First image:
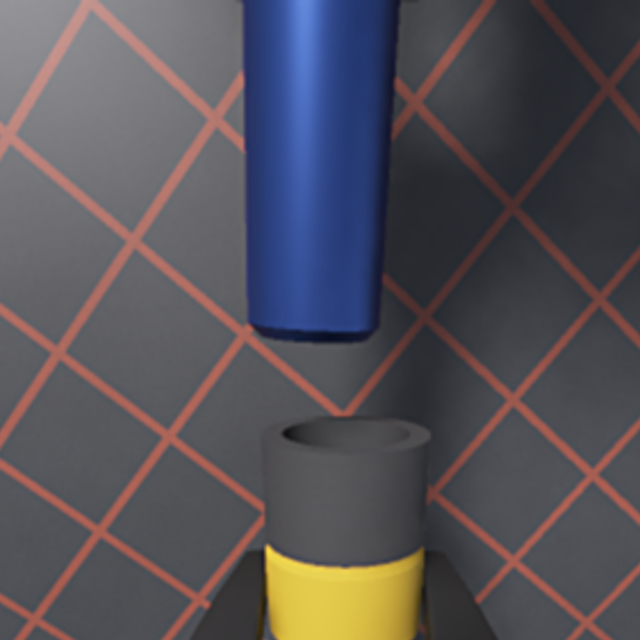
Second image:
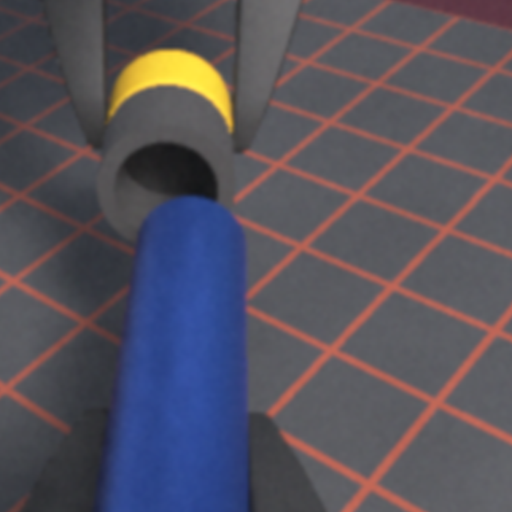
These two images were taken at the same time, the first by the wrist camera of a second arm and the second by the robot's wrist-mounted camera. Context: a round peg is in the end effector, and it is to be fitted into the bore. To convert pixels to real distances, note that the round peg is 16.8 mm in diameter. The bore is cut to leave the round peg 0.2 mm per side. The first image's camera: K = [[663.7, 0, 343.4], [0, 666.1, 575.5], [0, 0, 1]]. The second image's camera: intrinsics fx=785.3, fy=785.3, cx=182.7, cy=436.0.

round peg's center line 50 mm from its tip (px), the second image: (172, 494)
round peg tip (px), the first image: (313, 337)
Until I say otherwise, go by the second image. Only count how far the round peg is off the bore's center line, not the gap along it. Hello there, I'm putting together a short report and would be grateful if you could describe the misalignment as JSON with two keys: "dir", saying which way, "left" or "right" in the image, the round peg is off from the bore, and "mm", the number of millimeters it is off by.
{"dir": "right", "mm": 4}
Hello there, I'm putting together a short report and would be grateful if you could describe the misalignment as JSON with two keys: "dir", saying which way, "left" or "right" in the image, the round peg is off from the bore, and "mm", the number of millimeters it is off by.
{"dir": "right", "mm": 4}
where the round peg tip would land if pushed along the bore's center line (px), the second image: (191, 200)
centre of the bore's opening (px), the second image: (166, 191)
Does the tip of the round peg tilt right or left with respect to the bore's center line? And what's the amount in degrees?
right, 2°
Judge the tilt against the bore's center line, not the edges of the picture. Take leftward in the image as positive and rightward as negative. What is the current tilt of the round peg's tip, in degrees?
-2°
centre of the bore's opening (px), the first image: (345, 432)
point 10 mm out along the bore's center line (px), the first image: (346, 353)
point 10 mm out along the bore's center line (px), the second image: (164, 225)
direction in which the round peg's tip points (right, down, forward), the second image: [0.05, -0.73, 0.68]
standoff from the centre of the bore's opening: 12 mm
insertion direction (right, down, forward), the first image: [-0.01, 0.91, 0.42]
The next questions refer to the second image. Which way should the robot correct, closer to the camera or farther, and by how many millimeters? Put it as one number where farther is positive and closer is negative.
-1 mm
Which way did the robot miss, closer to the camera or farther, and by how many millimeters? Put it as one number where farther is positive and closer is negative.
+1 mm
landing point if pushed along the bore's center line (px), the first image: (314, 429)
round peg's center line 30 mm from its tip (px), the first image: (320, 44)
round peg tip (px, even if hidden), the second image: (191, 240)
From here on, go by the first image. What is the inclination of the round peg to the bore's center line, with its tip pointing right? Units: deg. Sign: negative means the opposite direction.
-2
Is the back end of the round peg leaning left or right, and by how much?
Right, 2°
